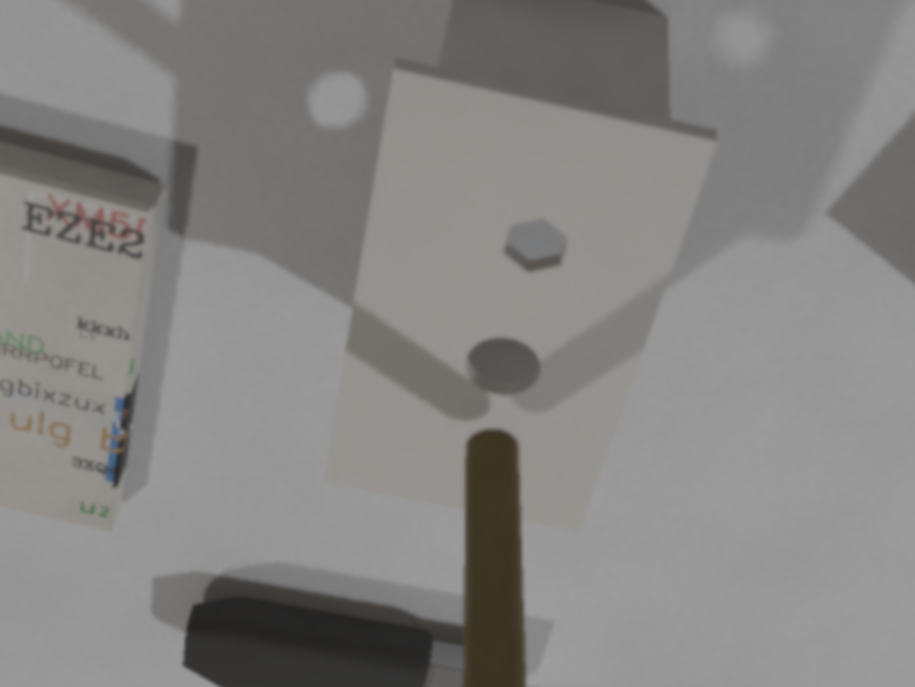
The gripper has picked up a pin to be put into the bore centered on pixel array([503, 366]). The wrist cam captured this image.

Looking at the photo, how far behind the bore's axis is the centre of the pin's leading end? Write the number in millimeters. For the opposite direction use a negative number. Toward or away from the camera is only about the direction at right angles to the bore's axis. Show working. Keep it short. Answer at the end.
Leading end at (492, 448), bore at (503, 366)
Gap along the axis ≈ 4.0 mm
Pushed straight in, it lands at (495, 420)
Its miss has a component of 54.1 px away from the viewer
Scale that way ≈ 7.51 px/mm
Offset = 54.1 / 7.51 = 7.2 mm
So: 7.2
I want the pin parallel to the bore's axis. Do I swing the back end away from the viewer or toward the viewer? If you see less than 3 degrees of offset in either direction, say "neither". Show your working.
If it were straight, the pin would be seen about 44° from end-on
It's seen about 43° from end-on
Its back end leans 44 - 43 = 1° toward the viewer, so its leading end points away from the viewer
So: neither
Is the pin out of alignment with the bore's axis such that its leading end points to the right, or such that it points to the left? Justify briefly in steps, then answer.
Leading end at (492, 448)
20 mm back along its center line: (493, 604)
If it were straight, that would be at (474, 604)
The difference has a component of 19.7 px to the right
At about 11.32 px/mm, that's 19.7 / 11.32 = 1.7 mm
Its back end leans asin(1.7 / 20) = 5° that way, so its leading end points to the left
So: left
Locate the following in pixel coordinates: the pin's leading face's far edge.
(490, 467)
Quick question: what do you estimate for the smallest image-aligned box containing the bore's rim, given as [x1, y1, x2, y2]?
[465, 337, 540, 394]
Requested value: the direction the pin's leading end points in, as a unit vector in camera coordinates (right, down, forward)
[-0.03, -0.66, 0.75]
